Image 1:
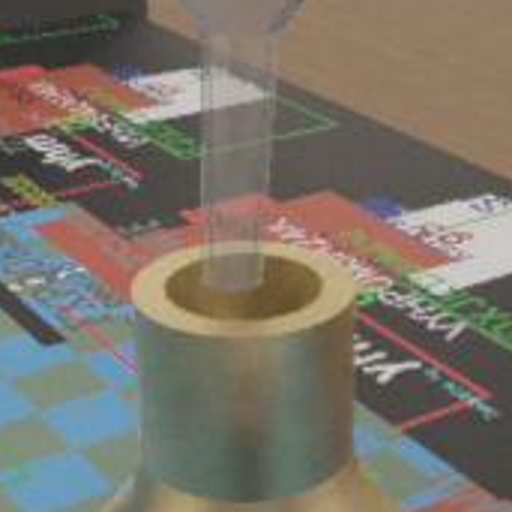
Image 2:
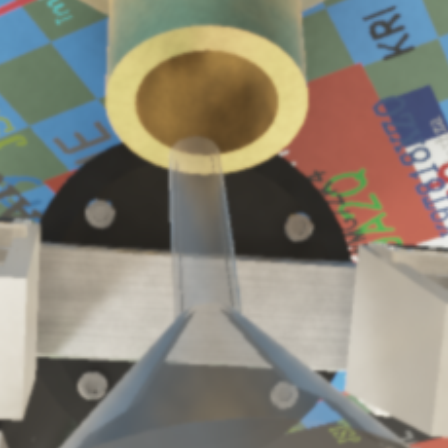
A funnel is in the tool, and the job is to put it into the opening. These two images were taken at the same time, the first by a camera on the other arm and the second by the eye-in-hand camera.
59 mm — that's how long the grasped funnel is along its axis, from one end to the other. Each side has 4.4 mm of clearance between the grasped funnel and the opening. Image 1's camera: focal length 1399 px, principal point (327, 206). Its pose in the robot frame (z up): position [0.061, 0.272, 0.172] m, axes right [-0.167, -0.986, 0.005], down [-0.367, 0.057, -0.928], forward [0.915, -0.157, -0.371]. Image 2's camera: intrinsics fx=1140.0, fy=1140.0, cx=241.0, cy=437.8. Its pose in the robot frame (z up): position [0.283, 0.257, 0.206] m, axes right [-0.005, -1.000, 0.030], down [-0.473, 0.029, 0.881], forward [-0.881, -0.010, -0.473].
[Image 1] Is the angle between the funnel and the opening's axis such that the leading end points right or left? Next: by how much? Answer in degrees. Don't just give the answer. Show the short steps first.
Leading end at (231, 280)
20 mm back along its center line: (238, 77)
If it were straight, that would be at (227, 80)
The difference has a component of 10.6 px right
At about 10.91 px/mm, that's 10.6 / 10.91 = 1.0 mm
Its rear end leans asin(1.0 / 20) = 3° that way, so its leading end points left
=> left, 3 deg
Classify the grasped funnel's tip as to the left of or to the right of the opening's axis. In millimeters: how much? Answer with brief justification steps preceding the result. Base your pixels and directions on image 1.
Leading end at (231, 280), opening at (243, 285)
Gap along the axis ≈ 2.9 mm
Pushed straight in, it lands at (232, 307)
Its miss has a component of 11.9 px left
Scale that way ≈ 10.11 px/mm
Offset = 11.9 / 10.11 = 1.2 mm
=> left, 1.2 mm
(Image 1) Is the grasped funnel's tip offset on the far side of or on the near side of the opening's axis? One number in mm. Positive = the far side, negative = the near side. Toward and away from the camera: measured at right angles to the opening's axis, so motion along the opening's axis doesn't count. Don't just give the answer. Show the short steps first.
Image 1: leading end at (231, 280), opening at (243, 285)
Image 2: leading end at (194, 155), opening at (207, 105)
Let g be the gap along the axis, d the offset away from image 1's camera, and s the offset to the right in image 1
s ≈ -1.2 mm
In image 1 it looks 0.5 mm out along the axis: 0.91 g + 0.42 d = 0.5
In image 2 it looks 5.5 mm out along the axis: 0.71 g - 0.7 d + 0.06 s = 5.5
Solving: g = 2.9 mm, d = -5.0 mm
=> -5.0
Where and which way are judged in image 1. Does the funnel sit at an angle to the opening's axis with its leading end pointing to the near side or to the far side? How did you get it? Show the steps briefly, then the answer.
Leading end at (231, 280)
20 mm back along its center line: (238, 77)
If it were straight, that would be at (227, 80)
The difference has a component of 4.1 px to the far side
At about 3.14 px/mm, that's 4.1 / 3.14 = 1.3 mm
Its rear end leans asin(1.3 / 20) = 4° that way, so its leading end points to the near side
=> near side
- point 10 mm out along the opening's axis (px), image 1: (242, 192)
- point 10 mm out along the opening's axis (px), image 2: (208, 174)
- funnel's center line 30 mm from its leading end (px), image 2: (213, 369)
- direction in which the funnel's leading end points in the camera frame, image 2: [-0.08, -0.85, 0.52]
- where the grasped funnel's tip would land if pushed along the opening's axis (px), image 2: (194, 136)
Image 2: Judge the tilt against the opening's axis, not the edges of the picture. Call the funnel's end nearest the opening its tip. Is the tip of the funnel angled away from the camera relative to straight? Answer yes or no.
yes
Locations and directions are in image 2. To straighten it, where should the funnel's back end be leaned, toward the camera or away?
It should be leaned away from the camera.
